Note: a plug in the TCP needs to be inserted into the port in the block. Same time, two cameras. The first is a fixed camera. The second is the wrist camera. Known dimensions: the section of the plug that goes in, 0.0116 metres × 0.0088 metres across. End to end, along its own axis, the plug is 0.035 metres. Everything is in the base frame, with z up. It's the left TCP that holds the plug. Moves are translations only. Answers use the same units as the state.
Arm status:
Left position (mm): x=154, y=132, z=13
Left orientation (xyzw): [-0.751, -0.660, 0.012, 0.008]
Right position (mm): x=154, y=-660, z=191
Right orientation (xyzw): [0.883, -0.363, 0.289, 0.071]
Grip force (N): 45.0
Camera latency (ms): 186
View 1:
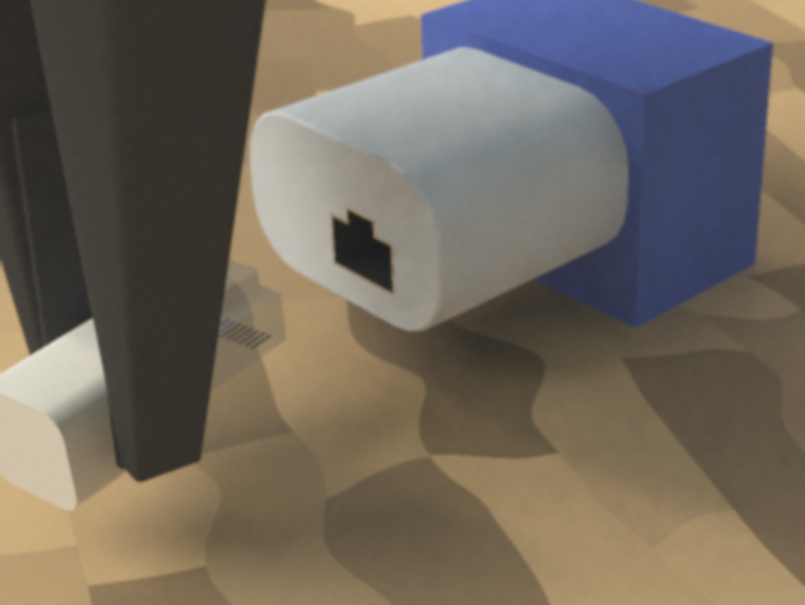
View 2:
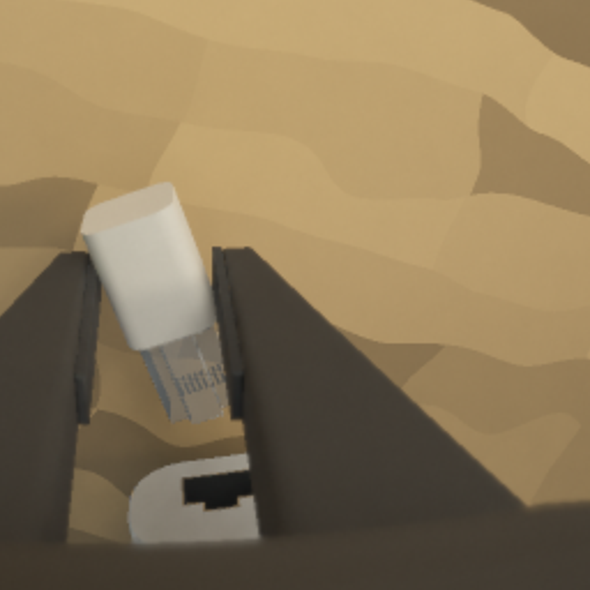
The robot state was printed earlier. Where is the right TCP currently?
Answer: x=154, y=-660, z=191

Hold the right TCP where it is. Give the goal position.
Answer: x=154, y=-660, z=191
